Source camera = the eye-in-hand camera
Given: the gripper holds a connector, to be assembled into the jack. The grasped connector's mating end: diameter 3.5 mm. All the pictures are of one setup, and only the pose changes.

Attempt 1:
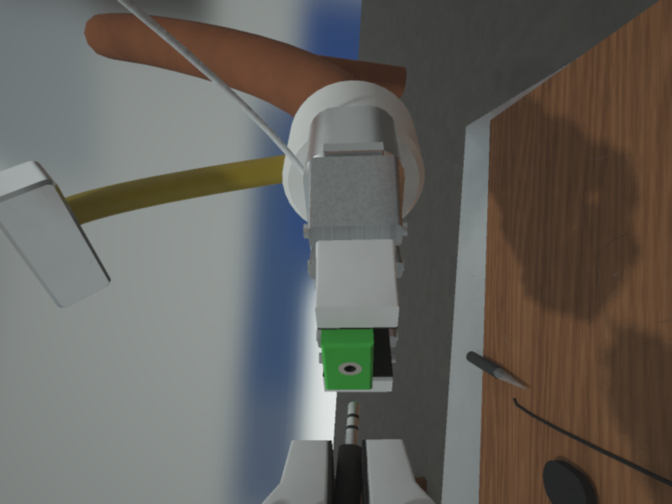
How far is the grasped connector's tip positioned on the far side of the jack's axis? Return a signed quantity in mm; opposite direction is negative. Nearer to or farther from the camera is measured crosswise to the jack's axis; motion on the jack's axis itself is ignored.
7.9

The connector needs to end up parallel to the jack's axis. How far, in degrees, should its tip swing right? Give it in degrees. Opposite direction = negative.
-5
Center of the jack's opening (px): [350, 368]

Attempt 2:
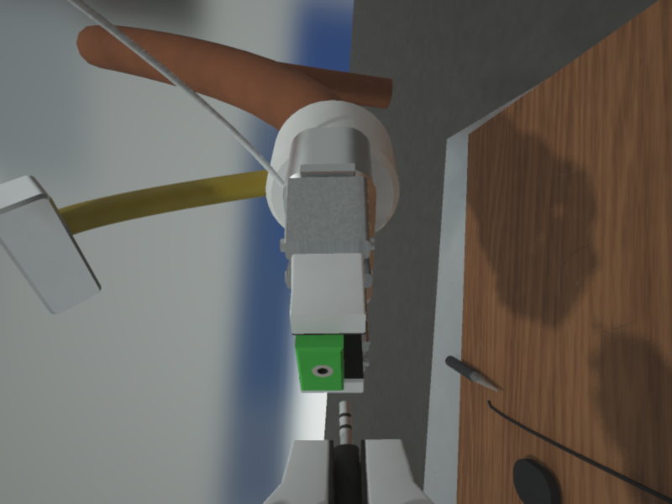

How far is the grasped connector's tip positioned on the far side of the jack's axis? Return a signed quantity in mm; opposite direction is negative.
-4.0

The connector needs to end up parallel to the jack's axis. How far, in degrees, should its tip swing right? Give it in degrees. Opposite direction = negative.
1
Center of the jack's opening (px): [322, 371]

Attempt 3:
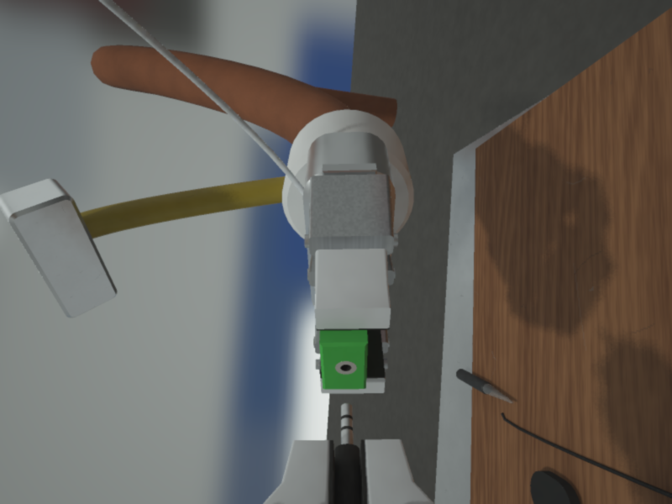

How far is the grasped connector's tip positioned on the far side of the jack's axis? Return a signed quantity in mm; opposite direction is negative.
0.0

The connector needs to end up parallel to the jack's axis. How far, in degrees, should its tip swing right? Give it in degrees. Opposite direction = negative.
0
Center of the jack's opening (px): [345, 367]

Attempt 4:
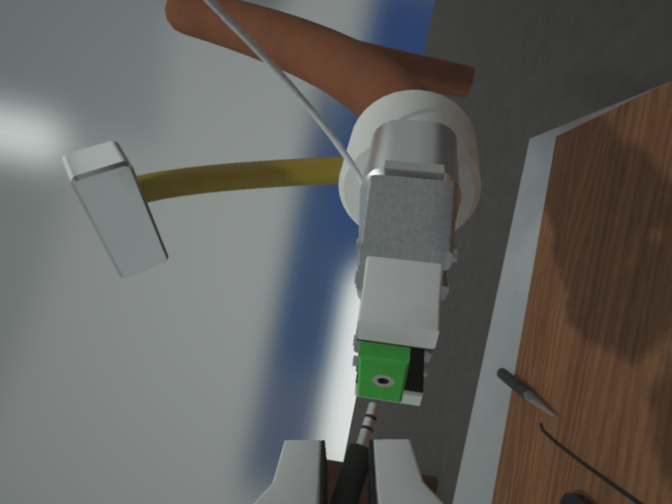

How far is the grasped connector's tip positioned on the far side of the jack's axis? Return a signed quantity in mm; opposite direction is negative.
-1.4

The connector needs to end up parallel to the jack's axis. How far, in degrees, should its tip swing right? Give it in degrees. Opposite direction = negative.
-10
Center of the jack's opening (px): [383, 381]

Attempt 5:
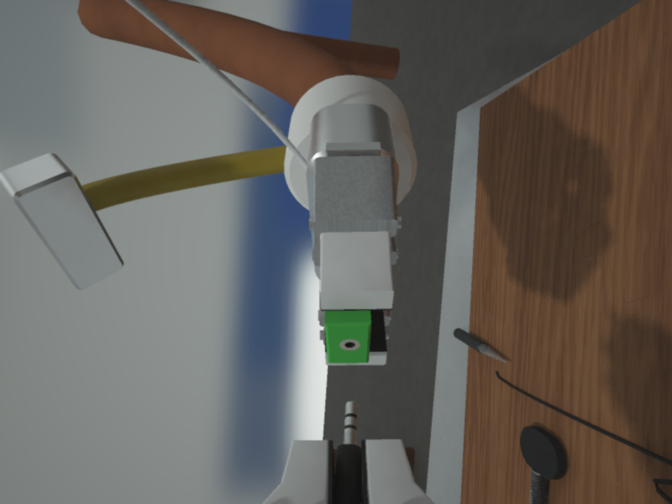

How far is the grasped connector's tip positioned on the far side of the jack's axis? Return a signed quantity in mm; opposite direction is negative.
-3.4

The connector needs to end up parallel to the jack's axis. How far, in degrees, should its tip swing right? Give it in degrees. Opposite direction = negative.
-4
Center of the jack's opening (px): [349, 344]

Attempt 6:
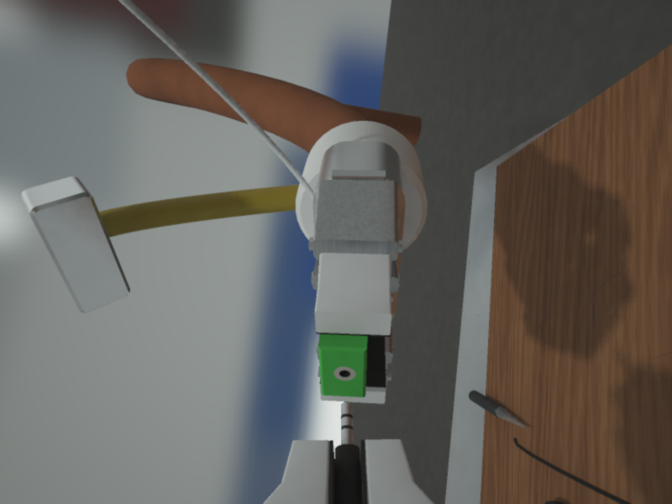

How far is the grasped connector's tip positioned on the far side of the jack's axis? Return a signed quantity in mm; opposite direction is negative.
-0.2

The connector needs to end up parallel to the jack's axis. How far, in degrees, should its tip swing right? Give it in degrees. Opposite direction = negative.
4
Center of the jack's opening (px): [344, 373]

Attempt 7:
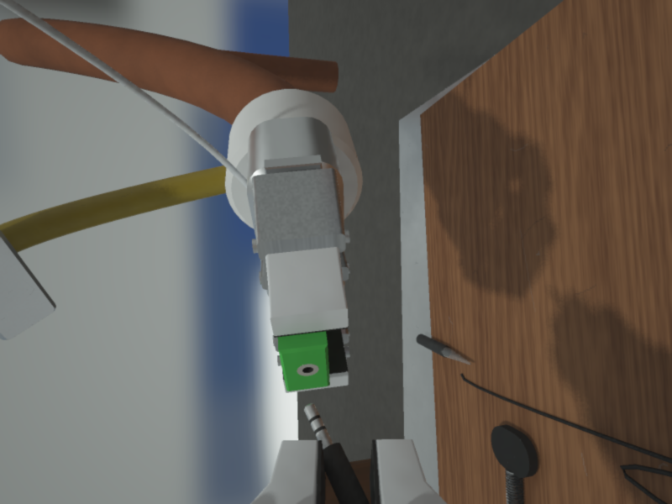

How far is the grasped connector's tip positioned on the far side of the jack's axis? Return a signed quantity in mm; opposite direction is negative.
-2.9

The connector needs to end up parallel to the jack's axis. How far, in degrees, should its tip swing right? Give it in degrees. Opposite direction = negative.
19
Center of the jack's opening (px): [307, 369]

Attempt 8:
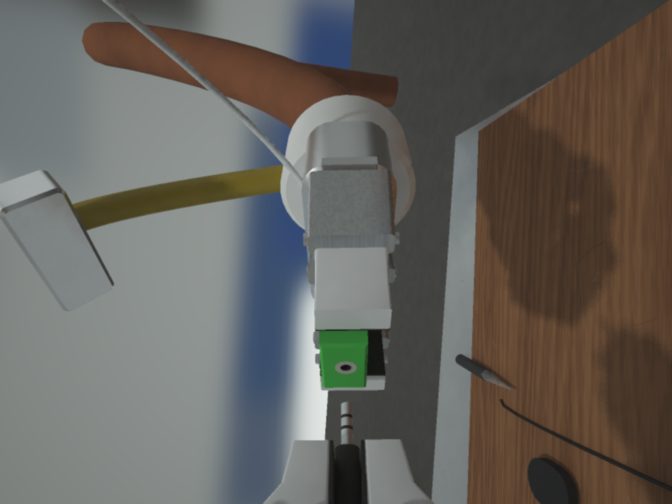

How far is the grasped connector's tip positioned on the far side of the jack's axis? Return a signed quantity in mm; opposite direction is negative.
0.0

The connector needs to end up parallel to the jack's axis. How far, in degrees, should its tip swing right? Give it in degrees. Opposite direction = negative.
0
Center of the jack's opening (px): [345, 367]
